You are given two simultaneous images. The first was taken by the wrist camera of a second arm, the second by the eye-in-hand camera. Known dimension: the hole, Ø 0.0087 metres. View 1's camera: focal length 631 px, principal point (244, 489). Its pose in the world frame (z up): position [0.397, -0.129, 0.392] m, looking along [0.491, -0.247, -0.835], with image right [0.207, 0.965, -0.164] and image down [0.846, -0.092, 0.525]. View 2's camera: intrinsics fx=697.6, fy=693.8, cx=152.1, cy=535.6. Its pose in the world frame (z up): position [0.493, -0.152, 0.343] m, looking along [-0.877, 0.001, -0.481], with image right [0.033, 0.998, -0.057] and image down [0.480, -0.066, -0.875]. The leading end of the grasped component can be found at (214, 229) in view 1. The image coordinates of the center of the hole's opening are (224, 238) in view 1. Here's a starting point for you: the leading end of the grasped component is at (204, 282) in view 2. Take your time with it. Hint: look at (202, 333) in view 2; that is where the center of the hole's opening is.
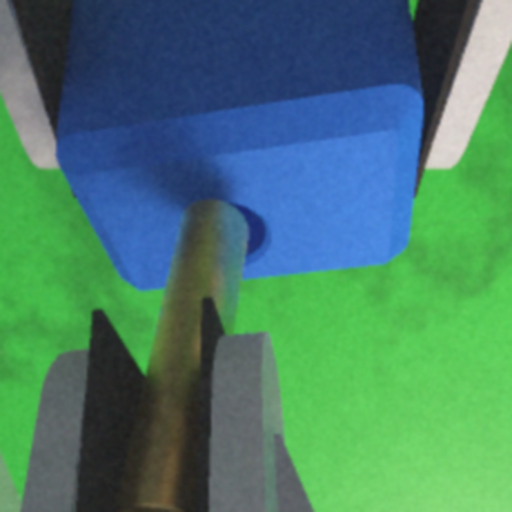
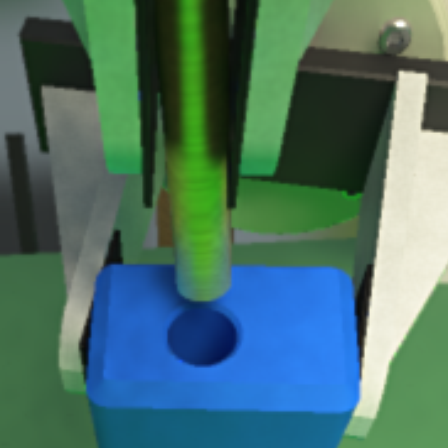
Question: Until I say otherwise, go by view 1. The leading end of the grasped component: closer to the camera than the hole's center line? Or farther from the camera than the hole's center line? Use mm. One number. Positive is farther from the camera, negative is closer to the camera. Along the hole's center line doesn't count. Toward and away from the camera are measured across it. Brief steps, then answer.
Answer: View 1: tip at (214, 229), hole at (224, 238)
View 2: tip at (204, 282), hole at (202, 333)
Let g be the gap along the axis, d the offset away from view 1's camera, and s the offset to the right in view 1
s ≈ -1.0 mm
In view 1 it looks -0.7 mm out along the axis: 0.76 g + 0.65 d + 0.01 s = -0.7
In view 2 it looks 5.9 mm out along the axis: 0.61 g - 0.78 d - 0.13 s = 5.9
Solving: g = 3.2 mm, d = -4.9 mm
So: -4.9

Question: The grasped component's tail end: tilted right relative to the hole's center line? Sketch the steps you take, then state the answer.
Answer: Tip at (214, 229)
20 mm back along its center line: (182, 400)
If it were straight, that would be at (212, 420)
The difference has a component of 29.1 px left
At about 12.06 px/mm, that's 29.1 / 12.06 = 2.4 mm
Its tail end leans asin(2.4 / 20) = 7° that way, so its tip points right
So: no

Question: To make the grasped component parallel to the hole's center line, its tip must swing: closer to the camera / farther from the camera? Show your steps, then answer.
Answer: If it were straight, the grasped component would be seen about 49° from end-on
It's seen about 41° from end-on
Its tail end leans 49 - 41 = 8° closer to the camera, so its tip points farther from the camera
So: closer

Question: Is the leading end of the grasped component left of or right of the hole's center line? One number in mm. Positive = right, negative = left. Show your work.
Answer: Tip at (214, 229), hole at (224, 238)
Gap along the axis ≈ 3.2 mm
Pushed straight in, it lands at (214, 202)
Its miss has a component of 10.4 px left
Scale that way ≈ 9.93 px/mm
Offset = 10.4 / 9.93 = 1.0 mm
So: -1.0
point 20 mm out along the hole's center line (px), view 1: (224, 411)
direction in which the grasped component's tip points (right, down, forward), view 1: [0.11, -0.88, 0.46]
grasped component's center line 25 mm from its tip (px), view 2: (192, 55)
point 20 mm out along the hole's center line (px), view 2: (211, 202)
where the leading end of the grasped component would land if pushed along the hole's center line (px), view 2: (202, 300)
